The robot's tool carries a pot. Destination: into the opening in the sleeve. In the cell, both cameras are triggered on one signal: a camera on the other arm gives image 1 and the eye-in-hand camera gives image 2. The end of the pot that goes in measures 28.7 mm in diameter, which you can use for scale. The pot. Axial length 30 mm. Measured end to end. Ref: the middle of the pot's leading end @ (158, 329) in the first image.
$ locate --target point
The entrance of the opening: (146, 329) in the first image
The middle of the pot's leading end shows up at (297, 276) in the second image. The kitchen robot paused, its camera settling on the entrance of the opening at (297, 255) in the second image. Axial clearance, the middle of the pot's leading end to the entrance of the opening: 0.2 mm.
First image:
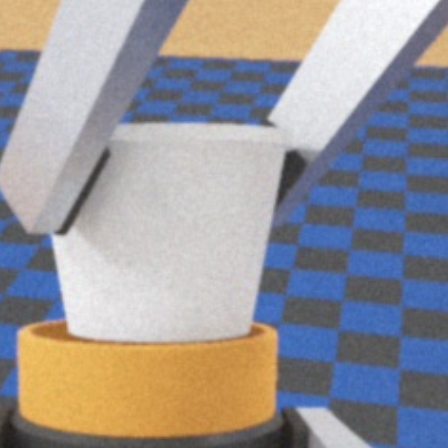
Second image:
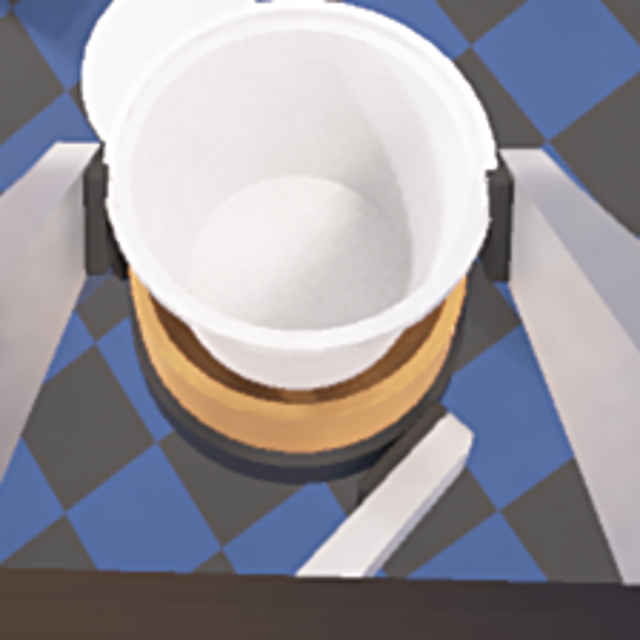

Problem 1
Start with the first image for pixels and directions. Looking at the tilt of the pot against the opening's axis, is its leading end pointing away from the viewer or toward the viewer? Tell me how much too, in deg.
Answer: 0 degrees
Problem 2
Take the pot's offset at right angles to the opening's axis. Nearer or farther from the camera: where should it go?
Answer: farther
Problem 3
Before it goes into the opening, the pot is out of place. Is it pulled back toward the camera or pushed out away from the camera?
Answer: Pulled back
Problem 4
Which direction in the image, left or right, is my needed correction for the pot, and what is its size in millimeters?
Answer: Left, 2.0 mm
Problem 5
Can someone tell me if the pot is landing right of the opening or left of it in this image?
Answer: It's landing right of it.
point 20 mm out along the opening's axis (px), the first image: (147, 203)
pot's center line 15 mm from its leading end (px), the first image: (159, 234)
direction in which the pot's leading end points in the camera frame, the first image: [0.00, 0.98, 0.21]
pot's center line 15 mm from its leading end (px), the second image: (298, 223)
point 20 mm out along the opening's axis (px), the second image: (298, 181)
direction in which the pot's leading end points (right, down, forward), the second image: [0.03, 0.49, 0.87]
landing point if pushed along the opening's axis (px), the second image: (297, 277)
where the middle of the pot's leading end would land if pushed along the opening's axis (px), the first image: (158, 330)
